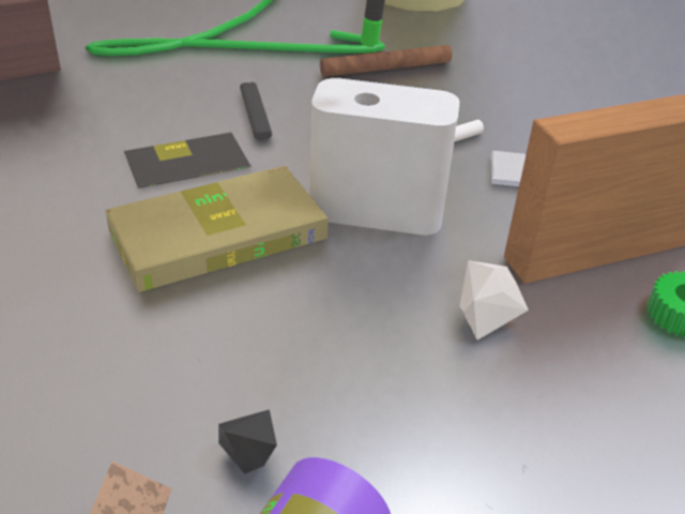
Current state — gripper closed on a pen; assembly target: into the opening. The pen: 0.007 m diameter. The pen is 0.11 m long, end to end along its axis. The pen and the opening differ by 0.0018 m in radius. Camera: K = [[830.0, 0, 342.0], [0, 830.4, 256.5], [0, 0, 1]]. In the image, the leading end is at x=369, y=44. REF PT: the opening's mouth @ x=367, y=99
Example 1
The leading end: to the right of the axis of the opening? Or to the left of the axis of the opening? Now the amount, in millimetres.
Left, 0.7 mm
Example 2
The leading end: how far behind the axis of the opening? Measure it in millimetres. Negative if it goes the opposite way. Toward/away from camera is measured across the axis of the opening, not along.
-1.0
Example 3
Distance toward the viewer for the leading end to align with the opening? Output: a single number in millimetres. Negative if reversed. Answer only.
-1.0
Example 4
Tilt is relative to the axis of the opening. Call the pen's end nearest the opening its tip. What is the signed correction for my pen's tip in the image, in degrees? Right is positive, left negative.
4.6°
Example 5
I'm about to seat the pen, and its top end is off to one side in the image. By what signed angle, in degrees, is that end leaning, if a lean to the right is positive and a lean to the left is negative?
4.6°
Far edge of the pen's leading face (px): x=369, y=41
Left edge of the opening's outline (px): x=354, y=98
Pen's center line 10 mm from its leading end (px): x=372, y=19
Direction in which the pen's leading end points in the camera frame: [-0.12, 0.76, 0.64]
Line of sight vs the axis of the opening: 60.9 degrees
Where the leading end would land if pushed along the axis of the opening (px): x=365, y=100
